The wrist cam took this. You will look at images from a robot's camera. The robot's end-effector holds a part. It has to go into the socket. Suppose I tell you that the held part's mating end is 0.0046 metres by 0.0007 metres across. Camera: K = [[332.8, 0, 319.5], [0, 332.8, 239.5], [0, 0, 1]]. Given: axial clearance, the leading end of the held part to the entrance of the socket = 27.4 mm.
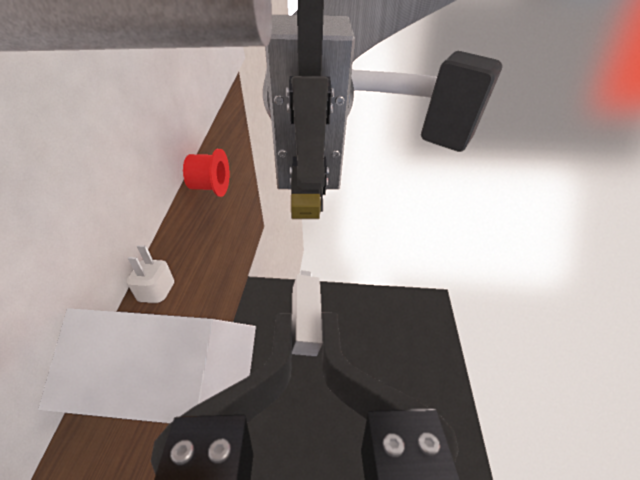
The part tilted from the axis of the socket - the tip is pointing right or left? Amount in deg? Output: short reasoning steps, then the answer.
Tip at (305, 271)
30 mm back along its center line: (306, 335)
If it were straight, that would be at (306, 343)
The difference has a component of 0.6 px right
At about 2.84 px/mm, that's 0.6 / 2.84 = 0.2 mm
Its rear end leans asin(0.2 / 30) = 0° that way
So: 0 deg
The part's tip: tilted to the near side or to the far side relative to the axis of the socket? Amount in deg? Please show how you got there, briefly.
Tip at (305, 271)
30 mm back along its center line: (306, 335)
If it were straight, that would be at (306, 343)
The difference has a component of 6.0 px to the near side
At about 0.96 px/mm, that's 6.0 / 0.96 = 6.2 mm
Its rear end leans asin(6.2 / 30) = 12° that way, so its tip points to the far side
So: Far side, 12 deg
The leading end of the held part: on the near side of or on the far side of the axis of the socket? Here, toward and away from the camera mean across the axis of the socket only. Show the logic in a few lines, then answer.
Tip at (305, 271), socket at (305, 213)
Gap along the axis ≈ 27.4 mm
Pushed straight in, it lands at (305, 219)
Its miss has a component of 6.5 px to the far side
Scale that way ≈ 1.41 px/mm
Offset = 6.5 / 1.41 = 4.6 mm
So: Far side
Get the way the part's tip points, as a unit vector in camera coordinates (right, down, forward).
[-0.04, -0.67, 0.74]
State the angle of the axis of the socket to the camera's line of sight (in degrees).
50 deg
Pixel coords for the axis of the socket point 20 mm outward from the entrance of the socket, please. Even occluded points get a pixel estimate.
(305, 250)
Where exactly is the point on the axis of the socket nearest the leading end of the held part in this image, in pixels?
(305, 265)
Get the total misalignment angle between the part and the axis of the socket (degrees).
12 deg
